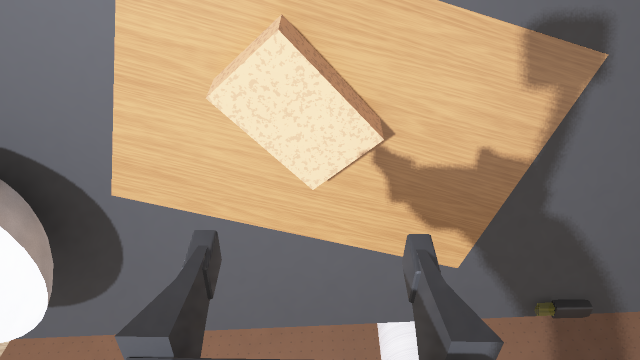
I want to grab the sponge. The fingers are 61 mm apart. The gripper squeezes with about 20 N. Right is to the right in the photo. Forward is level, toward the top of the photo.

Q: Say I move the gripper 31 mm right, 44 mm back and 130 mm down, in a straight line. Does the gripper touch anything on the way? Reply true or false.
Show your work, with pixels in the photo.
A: Path of the gripper's tip: (312, 247) to (367, 143)
Height above the table: 176 mm to 46 mm
Nothing is in the way.
Answer: false

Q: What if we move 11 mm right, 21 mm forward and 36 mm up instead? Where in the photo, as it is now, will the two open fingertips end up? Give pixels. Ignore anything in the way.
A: (229, 292) and (483, 297)

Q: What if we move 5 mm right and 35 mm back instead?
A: (246, 311) and (408, 313)

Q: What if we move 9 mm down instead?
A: (224, 227) and (400, 230)

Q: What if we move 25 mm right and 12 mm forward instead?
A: (293, 219) and (485, 223)

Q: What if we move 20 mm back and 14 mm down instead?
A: (233, 257) and (392, 260)

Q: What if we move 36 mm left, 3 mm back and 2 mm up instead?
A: (110, 256) and (295, 259)

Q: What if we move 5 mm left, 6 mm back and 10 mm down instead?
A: (214, 237) and (385, 240)
